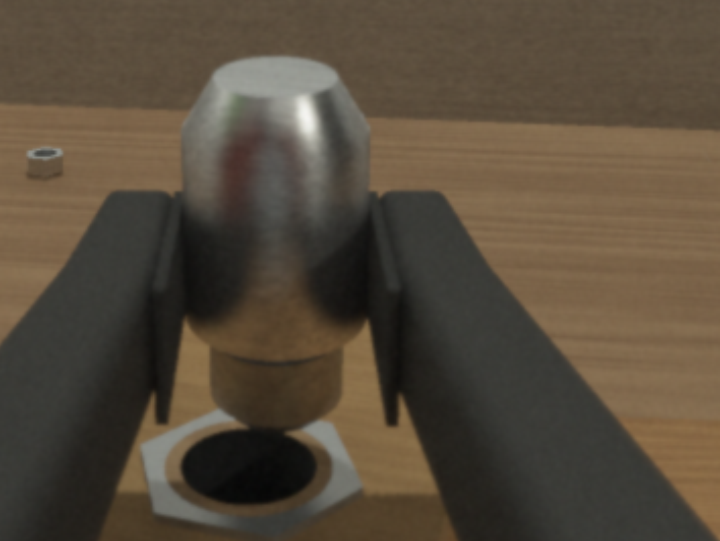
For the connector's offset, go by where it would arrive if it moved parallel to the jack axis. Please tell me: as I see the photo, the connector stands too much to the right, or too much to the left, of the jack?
Too much to the right

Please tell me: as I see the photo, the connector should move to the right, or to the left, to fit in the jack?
To the left

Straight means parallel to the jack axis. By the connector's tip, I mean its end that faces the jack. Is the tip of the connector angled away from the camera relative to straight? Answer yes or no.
yes

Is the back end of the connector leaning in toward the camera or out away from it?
toward

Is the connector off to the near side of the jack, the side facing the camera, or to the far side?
far

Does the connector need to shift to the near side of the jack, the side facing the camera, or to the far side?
near

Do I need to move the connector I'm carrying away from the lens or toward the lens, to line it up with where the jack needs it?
I need to move it toward the lens.
